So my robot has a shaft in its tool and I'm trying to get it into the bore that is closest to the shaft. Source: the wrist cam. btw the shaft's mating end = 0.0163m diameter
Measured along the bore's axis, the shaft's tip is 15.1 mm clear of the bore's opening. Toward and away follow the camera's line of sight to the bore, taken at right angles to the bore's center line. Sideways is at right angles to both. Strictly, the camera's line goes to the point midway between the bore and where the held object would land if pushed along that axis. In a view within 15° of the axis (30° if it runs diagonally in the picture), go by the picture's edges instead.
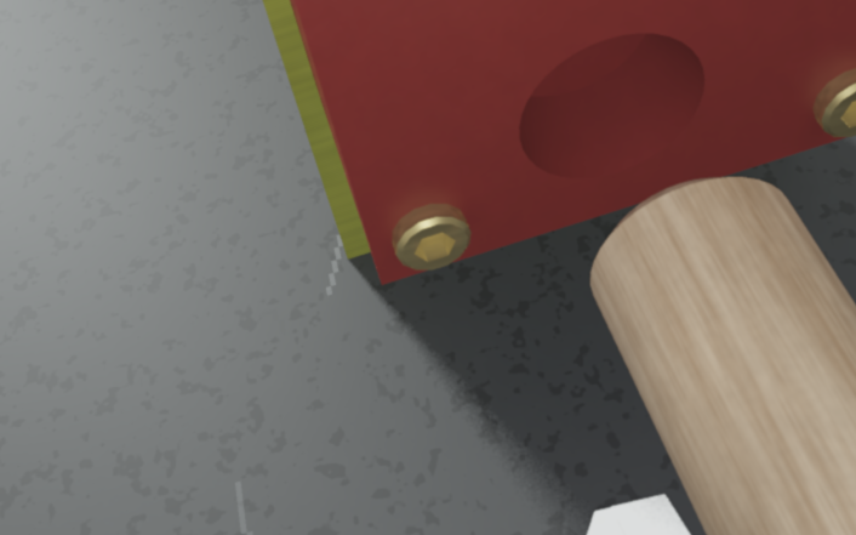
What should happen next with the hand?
It's lined up and straight, so guide it straight in.
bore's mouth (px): (612, 109)
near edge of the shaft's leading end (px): (658, 192)
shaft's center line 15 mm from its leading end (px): (767, 390)
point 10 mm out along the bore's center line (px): (657, 191)
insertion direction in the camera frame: [-0.20, -0.69, 0.69]
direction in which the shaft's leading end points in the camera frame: [-0.20, -0.69, 0.69]
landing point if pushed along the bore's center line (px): (612, 108)
